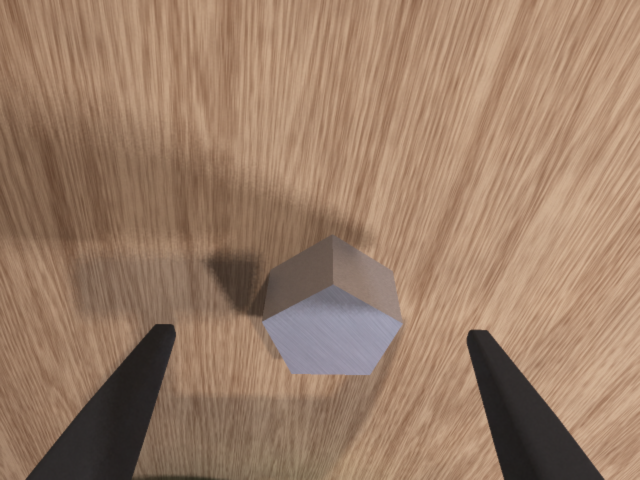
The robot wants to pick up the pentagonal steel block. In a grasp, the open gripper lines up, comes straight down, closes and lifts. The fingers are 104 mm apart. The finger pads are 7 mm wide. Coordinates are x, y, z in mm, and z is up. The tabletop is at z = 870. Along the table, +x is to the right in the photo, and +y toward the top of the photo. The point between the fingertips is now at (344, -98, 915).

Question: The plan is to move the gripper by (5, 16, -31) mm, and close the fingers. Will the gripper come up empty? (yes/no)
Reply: yes
